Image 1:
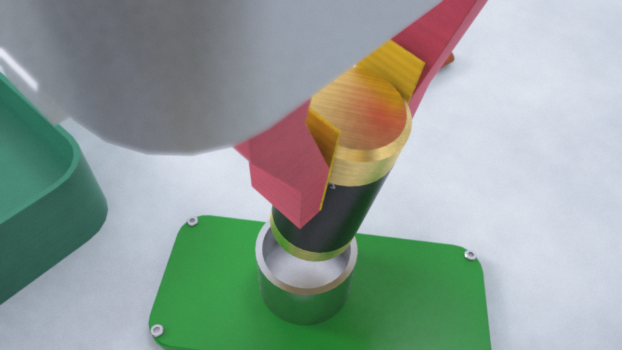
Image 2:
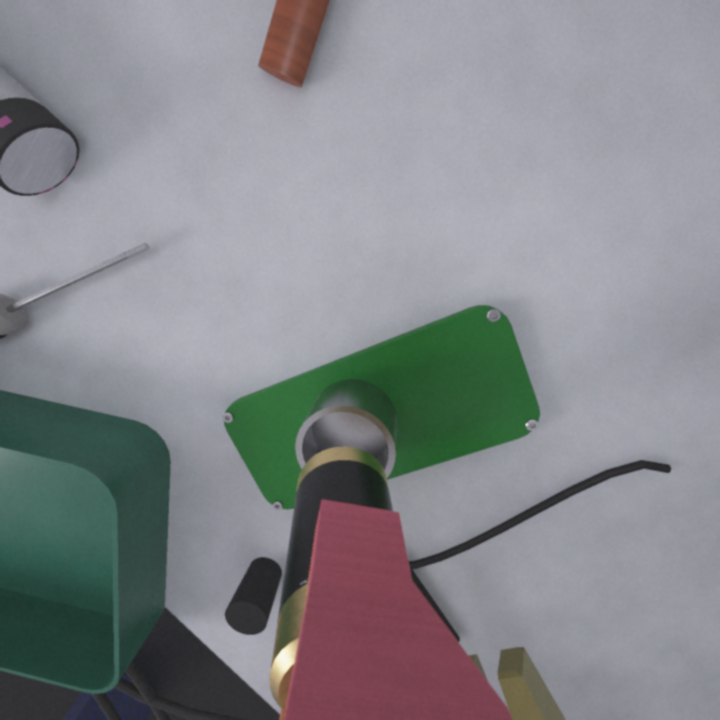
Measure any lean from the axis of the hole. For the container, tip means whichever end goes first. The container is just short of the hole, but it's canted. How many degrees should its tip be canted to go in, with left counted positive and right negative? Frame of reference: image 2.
-9.6°
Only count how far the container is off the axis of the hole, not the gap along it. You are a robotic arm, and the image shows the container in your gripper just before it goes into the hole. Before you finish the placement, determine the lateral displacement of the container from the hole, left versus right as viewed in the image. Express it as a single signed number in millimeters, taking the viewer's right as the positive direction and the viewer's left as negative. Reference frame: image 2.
+2 mm
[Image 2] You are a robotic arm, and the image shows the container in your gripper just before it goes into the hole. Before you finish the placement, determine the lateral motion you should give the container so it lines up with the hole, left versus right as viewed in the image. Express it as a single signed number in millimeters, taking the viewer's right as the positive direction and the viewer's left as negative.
-2 mm
